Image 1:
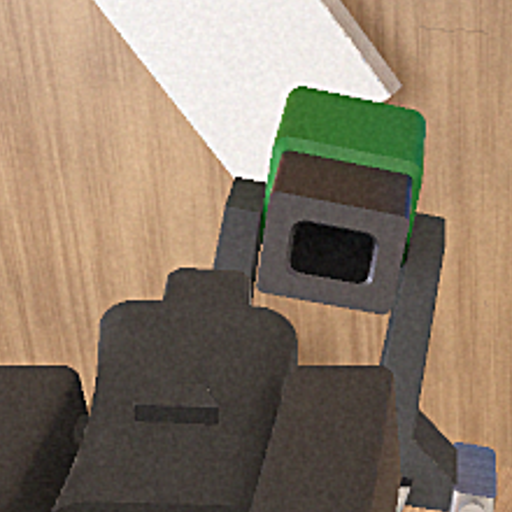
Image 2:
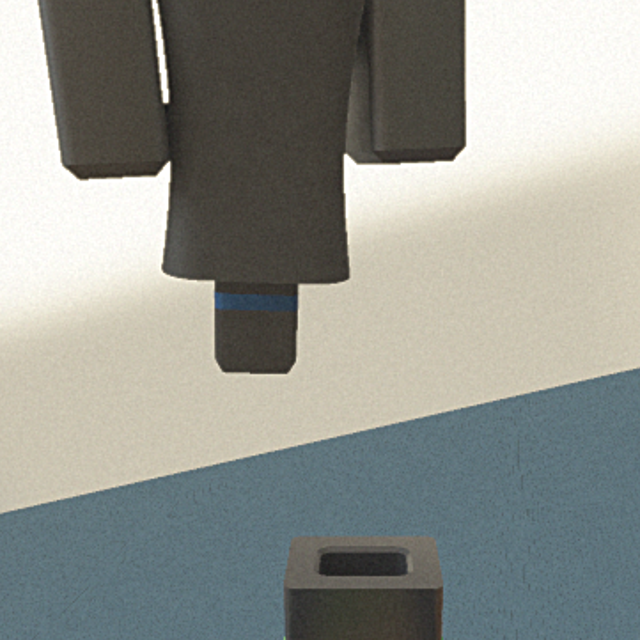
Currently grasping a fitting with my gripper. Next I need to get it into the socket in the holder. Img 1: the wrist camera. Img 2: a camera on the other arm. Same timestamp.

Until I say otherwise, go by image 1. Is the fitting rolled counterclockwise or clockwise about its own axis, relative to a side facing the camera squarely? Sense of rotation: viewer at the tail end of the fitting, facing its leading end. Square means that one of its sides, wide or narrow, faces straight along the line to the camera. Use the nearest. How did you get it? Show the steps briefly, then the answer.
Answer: Across its leading end, its midline runs from (176, 286) to (246, 289)
Square to the camera, that would run from (177, 281) to (246, 294)
So it's rolled about 9° counterclockwise
Final answer: counterclockwise
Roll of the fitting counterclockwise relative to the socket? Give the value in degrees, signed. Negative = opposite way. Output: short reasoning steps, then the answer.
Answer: Across its leading end, its midline runs from (176, 286) to (246, 289)
Matched to the socket, that would run from (176, 282) to (246, 293)
So it's rolled about 7° counterclockwise
Final answer: 7
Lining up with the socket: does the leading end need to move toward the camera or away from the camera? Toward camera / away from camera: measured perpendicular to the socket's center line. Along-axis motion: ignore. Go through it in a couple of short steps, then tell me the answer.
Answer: Image 1: leading end at (211, 287), socket at (331, 255)
Image 2: leading end at (255, 365), socket at (363, 560)
Let g be the gap along the axis, d the offset away from image 1's camera, and s the offset to the right in image 1
s ≈ -14.2 mm
In image 1 it looks 6.7 mm out along the axis: 0.5 g + 0.87 d + 0.07 s = 6.7
In image 2 it looks 24.9 mm out along the axis: 0.92 g - 0.4 d - 0.03 s = 24.9
Solving: g = 24.4 mm, d = -5.2 mm
Final answer: away
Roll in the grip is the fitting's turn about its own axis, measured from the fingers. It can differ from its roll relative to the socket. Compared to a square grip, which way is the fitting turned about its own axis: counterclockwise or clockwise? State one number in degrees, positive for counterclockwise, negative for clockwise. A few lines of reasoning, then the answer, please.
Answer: Across its leading end, its midline runs from (176, 286) to (246, 289)
Square in the fingers, that would run from (177, 289) to (246, 286)
So it's rolled about 7° clockwise
Final answer: -7
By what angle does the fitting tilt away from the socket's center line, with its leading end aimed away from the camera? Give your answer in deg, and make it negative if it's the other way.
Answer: -7
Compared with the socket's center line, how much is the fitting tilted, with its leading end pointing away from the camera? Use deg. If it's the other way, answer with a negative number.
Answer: -7
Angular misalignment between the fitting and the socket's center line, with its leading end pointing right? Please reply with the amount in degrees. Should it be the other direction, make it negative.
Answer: -4
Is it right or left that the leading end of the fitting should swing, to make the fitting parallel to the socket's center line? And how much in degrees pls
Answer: right, 4 deg
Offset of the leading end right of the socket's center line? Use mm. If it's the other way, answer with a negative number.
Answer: -14.2
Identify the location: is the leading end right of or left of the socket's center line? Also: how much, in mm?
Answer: left, 14.2 mm
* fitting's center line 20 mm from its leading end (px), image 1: (192, 397)
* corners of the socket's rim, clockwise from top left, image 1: (295, 221), (376, 237), (366, 287), (287, 272)
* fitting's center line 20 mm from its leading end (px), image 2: (257, 204)
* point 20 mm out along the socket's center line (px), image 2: (363, 412)
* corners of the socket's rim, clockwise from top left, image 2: (320, 548), (406, 548), (409, 574), (317, 574)
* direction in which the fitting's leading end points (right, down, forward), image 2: [-0.06, 0.89, 0.46]
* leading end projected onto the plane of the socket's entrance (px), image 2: (262, 542)
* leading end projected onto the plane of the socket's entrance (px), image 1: (240, 198)
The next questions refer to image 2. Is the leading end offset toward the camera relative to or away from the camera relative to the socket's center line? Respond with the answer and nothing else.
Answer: away
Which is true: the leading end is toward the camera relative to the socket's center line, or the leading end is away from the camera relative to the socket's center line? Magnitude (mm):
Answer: away, 7.0 mm
